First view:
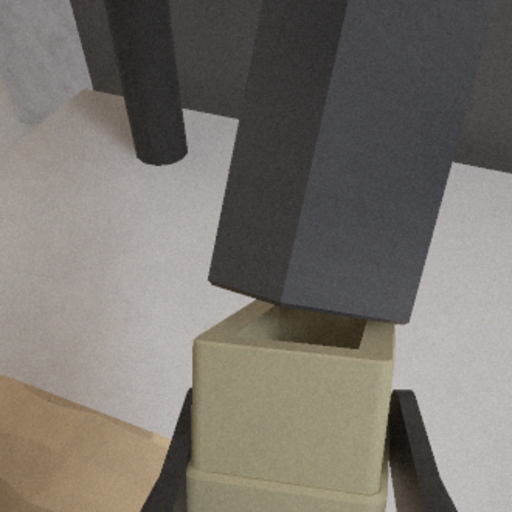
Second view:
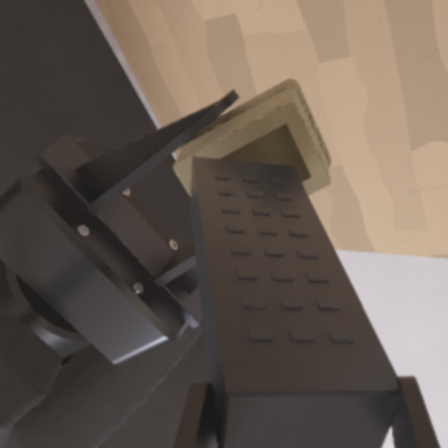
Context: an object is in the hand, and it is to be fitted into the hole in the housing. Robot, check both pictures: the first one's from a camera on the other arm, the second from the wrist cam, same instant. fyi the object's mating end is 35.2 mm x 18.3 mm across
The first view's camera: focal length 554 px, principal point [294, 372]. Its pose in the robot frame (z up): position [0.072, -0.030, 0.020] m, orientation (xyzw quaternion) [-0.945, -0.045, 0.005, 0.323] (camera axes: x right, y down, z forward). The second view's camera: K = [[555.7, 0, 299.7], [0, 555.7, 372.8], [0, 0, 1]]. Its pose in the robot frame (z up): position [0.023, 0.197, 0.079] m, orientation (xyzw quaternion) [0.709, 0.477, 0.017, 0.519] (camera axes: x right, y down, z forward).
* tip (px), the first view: [314, 306]
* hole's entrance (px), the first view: [312, 320]
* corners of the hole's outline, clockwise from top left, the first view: [234, 335], [280, 300], [370, 309], [358, 349]
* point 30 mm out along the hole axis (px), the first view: [325, 153]
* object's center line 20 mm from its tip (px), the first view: [340, 194]
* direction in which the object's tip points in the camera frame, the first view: [-0.22, 0.96, 0.18]
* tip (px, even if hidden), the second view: [241, 186]
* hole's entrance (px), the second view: [252, 175]
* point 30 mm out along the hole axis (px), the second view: [248, 206]
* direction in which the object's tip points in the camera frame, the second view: [-0.20, -0.65, 0.73]
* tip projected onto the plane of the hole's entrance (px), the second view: [241, 182]
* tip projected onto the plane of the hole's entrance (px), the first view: [312, 326]
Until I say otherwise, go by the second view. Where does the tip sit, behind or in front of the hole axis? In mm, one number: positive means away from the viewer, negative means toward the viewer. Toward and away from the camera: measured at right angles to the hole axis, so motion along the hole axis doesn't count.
4
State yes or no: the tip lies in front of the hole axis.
no
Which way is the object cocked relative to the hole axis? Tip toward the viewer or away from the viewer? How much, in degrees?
toward, 1 deg
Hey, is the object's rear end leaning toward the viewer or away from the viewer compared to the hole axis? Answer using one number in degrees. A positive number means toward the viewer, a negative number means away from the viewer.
-1
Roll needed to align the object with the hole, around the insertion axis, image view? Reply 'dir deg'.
ccw 35
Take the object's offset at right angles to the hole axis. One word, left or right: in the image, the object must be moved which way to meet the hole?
right
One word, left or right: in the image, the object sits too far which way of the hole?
left
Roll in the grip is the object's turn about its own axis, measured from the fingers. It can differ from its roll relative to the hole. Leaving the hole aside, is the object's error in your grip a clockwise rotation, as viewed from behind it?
Yes
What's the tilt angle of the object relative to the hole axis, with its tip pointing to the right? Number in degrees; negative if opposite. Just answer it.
-11
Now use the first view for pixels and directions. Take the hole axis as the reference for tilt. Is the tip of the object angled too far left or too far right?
Too far left
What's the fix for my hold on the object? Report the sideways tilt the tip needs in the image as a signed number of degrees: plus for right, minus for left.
9°
